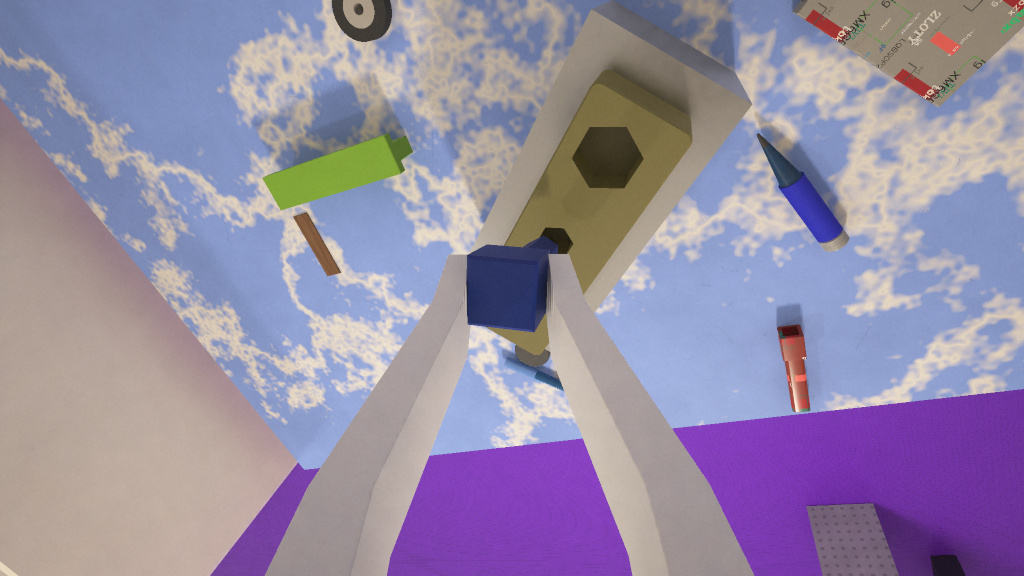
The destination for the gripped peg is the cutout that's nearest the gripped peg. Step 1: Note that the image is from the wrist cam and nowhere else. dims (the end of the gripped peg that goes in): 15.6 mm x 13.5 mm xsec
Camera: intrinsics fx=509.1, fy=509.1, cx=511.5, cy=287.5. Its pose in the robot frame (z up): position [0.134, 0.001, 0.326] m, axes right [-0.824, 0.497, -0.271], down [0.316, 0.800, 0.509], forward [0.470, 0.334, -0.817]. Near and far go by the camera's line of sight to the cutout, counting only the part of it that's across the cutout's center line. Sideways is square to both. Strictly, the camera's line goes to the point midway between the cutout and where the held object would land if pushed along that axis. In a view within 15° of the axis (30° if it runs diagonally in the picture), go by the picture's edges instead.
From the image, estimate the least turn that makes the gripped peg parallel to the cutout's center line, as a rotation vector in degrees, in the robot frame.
[-14, 11, 0]

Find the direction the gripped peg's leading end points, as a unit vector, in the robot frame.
[0.20, 0.25, -0.95]

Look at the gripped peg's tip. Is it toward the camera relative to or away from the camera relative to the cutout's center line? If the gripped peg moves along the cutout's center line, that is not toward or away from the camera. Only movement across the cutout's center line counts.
toward

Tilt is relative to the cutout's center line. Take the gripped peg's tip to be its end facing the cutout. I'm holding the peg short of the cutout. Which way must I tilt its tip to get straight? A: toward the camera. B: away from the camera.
A
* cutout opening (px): [555, 242]
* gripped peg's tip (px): [542, 252]
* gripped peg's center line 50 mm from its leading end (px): [519, 275]
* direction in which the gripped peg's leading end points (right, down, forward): [0.22, -0.22, 0.95]
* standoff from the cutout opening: 1.60 cm
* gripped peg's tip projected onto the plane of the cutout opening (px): [550, 237]
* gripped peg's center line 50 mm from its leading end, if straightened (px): [512, 314]
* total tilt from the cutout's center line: 18°
